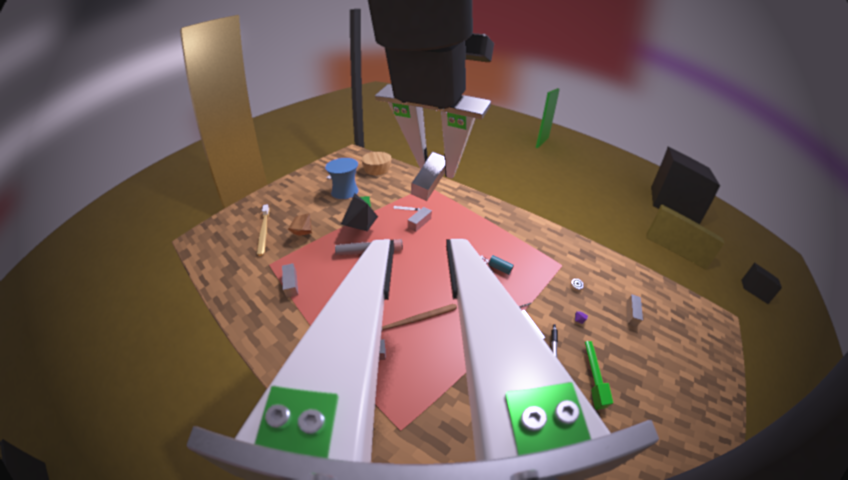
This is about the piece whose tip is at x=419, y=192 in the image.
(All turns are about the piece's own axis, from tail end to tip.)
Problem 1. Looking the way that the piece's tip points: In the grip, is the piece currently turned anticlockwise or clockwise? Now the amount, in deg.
Anticlockwise, 10°
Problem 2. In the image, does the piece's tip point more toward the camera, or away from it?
Toward
